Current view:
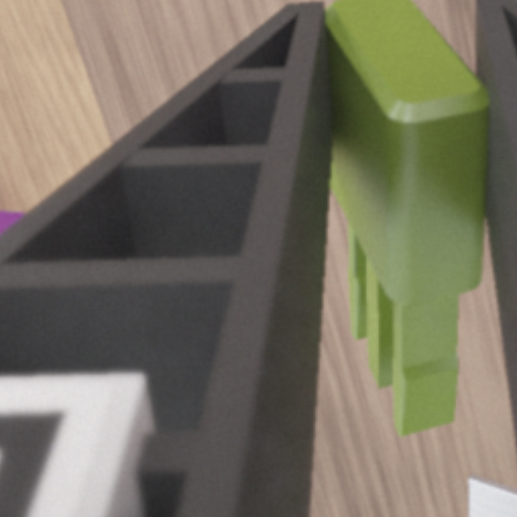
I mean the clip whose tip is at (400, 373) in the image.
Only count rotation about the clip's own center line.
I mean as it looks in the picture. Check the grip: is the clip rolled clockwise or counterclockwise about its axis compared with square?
Counterclockwise

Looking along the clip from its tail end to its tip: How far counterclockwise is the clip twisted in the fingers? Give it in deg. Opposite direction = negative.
19

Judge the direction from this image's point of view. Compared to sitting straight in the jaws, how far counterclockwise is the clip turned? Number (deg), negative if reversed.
19

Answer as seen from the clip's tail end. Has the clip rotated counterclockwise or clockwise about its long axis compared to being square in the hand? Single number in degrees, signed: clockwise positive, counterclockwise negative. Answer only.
-19
